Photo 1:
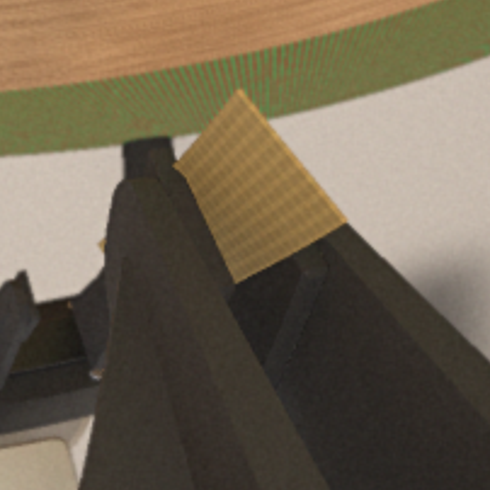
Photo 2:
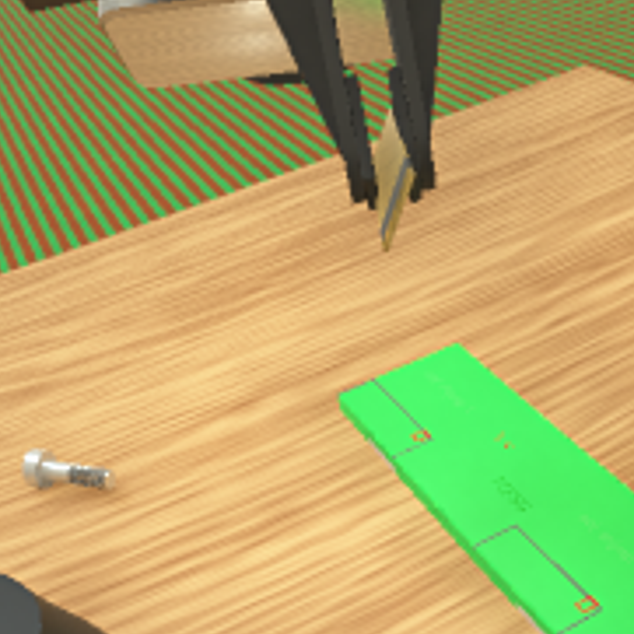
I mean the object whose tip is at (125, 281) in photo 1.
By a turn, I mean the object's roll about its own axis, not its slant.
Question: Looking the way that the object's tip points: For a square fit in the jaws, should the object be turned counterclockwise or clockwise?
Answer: Clockwise

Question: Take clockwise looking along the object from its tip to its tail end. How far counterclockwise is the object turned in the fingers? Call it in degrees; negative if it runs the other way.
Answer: -28

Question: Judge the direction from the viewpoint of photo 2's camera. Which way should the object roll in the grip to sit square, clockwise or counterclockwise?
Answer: Counterclockwise

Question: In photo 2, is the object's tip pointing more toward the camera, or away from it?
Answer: Toward
